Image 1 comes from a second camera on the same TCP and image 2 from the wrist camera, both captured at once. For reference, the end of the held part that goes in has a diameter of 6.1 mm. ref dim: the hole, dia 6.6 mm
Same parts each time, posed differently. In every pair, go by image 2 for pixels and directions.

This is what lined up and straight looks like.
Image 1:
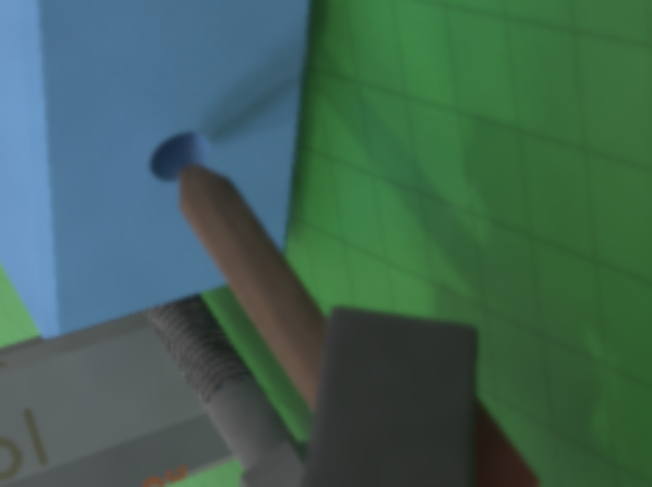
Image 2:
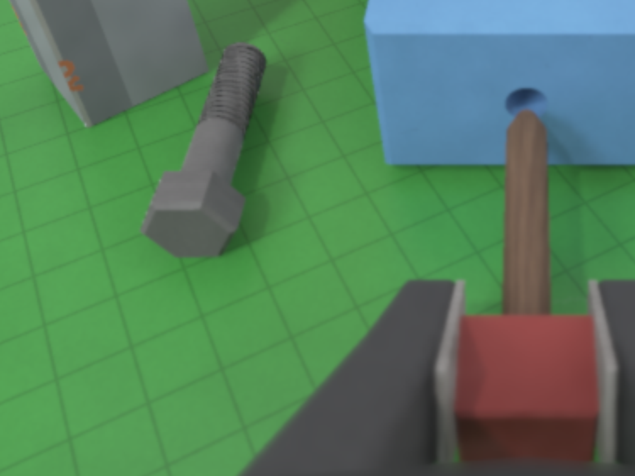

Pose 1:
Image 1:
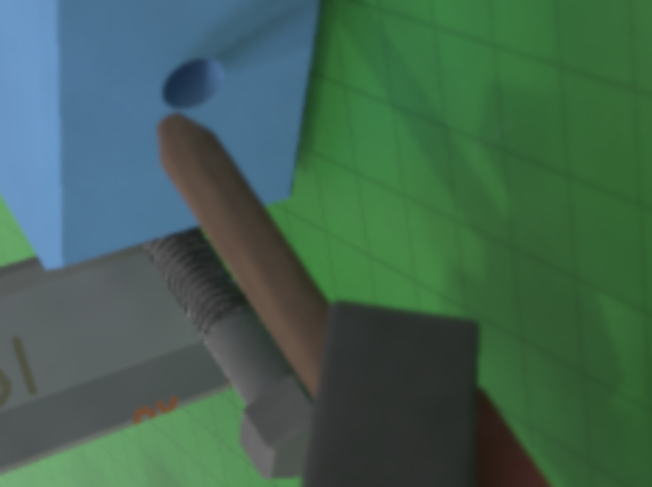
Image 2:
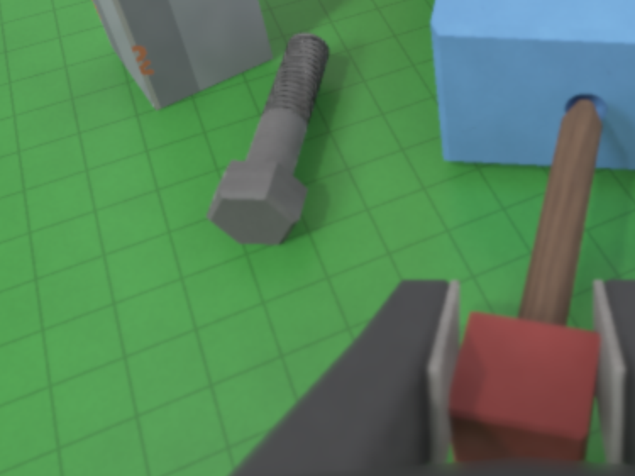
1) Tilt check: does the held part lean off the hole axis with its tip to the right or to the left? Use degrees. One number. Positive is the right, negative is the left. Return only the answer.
7
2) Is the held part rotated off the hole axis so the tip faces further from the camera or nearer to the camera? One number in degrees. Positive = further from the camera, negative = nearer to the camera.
-3
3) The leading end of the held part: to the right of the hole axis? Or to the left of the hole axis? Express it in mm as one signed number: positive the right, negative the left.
0
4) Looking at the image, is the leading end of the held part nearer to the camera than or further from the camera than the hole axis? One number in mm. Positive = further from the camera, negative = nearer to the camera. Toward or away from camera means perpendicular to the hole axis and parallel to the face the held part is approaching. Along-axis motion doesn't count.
-4
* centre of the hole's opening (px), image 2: (586, 109)

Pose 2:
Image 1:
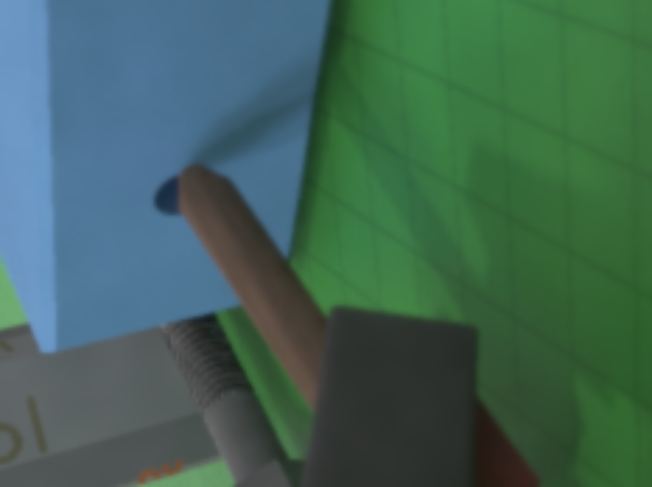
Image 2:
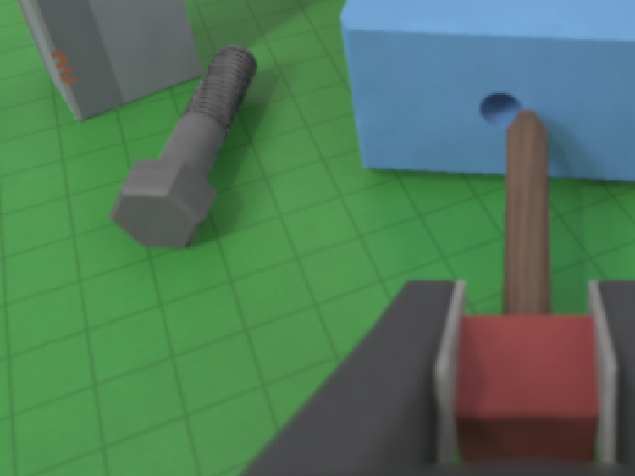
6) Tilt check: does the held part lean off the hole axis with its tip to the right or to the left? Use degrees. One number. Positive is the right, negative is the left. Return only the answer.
-4
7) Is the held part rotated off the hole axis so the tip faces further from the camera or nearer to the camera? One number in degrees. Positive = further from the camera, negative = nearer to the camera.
-4
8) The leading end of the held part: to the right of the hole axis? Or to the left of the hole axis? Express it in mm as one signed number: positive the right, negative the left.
4
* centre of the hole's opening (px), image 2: (501, 110)

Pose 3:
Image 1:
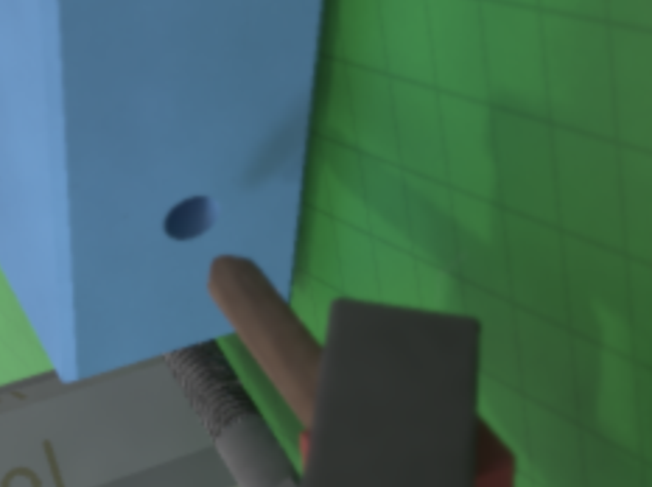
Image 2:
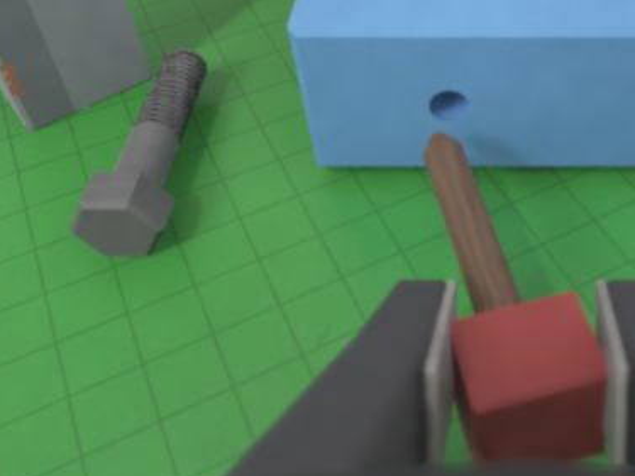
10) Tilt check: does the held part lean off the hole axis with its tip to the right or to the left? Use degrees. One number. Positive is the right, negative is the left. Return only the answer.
-16
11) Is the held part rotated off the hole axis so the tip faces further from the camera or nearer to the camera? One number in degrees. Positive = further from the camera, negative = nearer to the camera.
7
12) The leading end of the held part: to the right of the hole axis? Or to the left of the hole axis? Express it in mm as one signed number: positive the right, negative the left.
-1
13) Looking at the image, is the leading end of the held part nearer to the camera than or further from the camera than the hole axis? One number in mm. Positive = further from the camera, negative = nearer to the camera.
1
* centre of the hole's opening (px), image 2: (450, 106)

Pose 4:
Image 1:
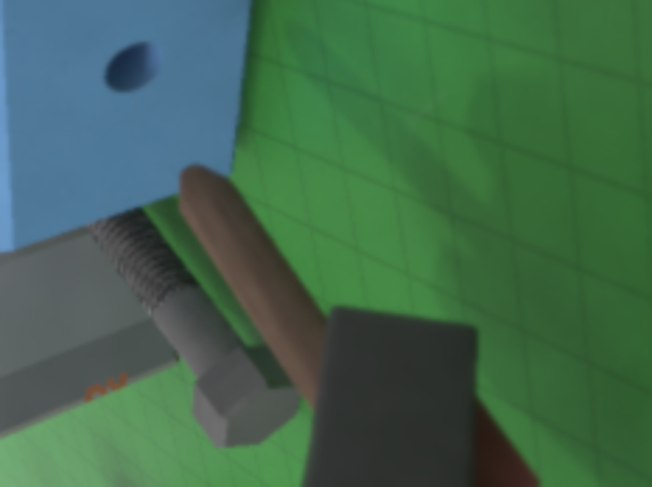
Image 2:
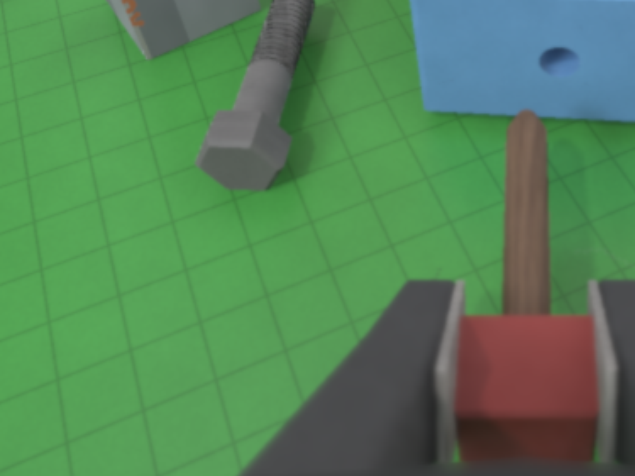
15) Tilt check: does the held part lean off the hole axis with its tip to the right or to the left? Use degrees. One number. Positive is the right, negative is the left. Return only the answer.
-4
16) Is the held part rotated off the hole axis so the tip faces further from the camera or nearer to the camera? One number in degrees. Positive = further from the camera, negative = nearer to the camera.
5
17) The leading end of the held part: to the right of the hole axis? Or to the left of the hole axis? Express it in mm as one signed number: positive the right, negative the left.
-4
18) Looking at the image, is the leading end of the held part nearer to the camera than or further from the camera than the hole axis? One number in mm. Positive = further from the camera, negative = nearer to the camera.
0
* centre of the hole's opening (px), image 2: (559, 62)

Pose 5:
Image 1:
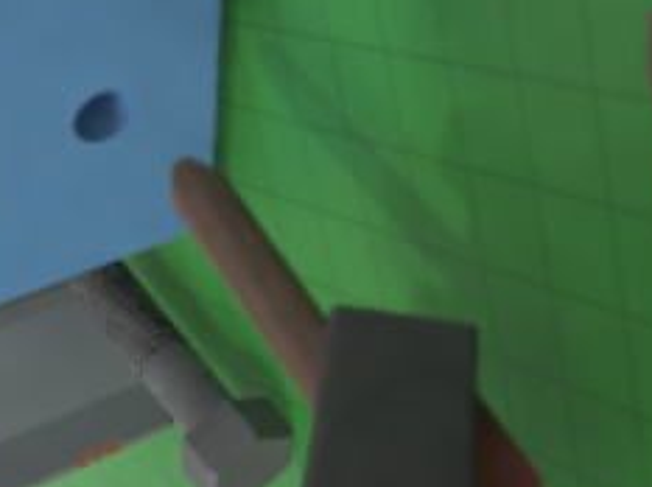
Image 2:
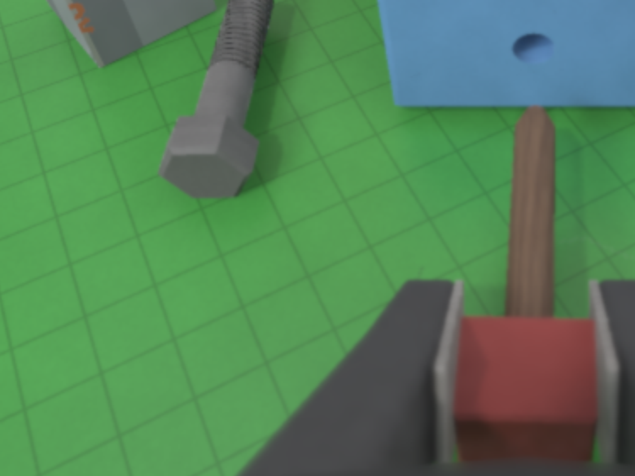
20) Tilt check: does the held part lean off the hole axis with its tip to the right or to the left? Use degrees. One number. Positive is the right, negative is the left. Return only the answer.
2
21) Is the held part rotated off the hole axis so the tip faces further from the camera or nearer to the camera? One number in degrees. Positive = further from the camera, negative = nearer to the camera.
4
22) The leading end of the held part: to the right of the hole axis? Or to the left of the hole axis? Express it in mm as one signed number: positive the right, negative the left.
0
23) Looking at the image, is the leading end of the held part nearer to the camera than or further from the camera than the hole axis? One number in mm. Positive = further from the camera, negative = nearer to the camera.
3
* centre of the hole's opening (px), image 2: (533, 48)
